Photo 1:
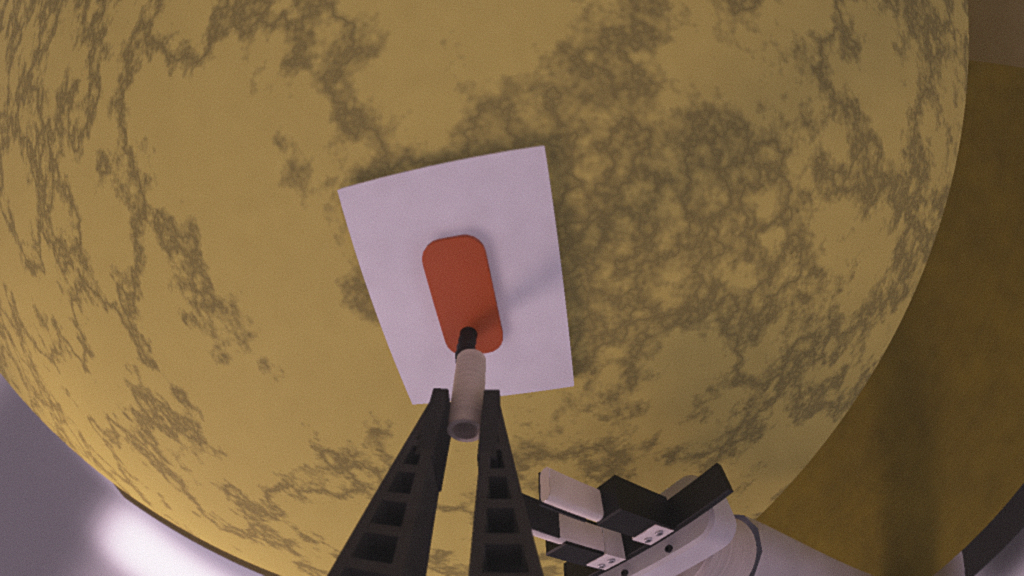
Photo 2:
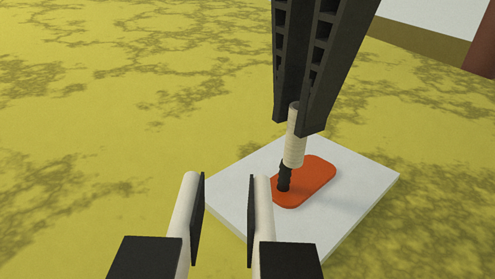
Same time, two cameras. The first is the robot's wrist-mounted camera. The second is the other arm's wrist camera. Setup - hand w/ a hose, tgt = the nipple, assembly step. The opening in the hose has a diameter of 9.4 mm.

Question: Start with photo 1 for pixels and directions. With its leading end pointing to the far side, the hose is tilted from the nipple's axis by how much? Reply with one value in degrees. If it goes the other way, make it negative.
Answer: -2.1
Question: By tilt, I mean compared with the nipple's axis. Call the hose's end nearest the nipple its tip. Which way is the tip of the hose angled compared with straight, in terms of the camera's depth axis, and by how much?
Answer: Toward the camera, 2.1°
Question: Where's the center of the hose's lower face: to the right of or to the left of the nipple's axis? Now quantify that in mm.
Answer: 3 mm right
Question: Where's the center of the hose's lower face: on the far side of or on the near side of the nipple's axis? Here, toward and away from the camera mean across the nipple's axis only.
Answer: Near side
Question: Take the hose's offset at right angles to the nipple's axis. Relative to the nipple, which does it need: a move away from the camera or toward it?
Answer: away
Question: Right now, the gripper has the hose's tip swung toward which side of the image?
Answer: Left
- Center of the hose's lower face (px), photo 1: [471, 360]
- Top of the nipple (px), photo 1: [463, 362]
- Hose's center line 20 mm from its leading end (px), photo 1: [468, 391]
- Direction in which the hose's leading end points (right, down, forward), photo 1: [-0.03, -0.48, 0.88]
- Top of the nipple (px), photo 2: [286, 160]
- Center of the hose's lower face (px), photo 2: [292, 162]
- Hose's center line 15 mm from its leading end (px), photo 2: [295, 143]
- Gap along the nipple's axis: 0 mm
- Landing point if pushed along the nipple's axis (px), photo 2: [292, 162]
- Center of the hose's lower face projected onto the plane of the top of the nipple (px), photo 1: [471, 359]
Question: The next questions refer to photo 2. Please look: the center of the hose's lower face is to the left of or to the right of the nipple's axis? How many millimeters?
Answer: 4 mm right
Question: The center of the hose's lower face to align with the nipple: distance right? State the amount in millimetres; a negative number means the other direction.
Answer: -4
